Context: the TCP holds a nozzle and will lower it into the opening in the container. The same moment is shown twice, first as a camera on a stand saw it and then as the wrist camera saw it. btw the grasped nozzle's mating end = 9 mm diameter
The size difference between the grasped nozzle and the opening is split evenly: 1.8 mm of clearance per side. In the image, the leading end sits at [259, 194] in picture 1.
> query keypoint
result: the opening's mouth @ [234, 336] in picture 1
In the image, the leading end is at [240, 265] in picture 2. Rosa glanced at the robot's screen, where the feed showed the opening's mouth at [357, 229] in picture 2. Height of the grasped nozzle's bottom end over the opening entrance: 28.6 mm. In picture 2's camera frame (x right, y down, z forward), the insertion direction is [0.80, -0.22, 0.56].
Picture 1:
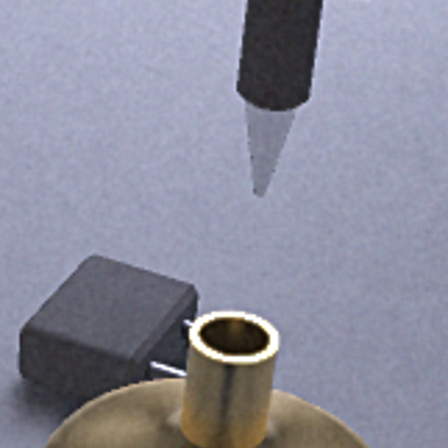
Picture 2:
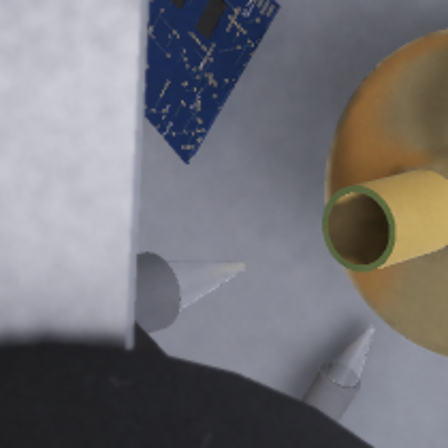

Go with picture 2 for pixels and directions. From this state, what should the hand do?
It's lined up and straight, so push it straight in.
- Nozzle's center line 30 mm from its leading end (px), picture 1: [281, 28]
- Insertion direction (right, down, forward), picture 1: [-0.07, 0.81, 0.59]
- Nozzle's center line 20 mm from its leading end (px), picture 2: [147, 292]
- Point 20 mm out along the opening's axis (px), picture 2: [280, 250]
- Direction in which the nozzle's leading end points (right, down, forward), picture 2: [0.80, -0.22, 0.56]
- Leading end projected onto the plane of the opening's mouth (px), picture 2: [353, 234]
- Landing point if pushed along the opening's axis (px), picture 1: [240, 339]
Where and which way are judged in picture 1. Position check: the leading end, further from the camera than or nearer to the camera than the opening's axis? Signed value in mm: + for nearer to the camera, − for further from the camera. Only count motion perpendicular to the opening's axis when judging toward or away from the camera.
0.6
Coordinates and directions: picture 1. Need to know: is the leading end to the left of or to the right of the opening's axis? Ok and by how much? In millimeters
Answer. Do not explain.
Right, 1.1 mm
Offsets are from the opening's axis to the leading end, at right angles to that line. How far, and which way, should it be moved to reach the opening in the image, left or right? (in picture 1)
1.1 mm left
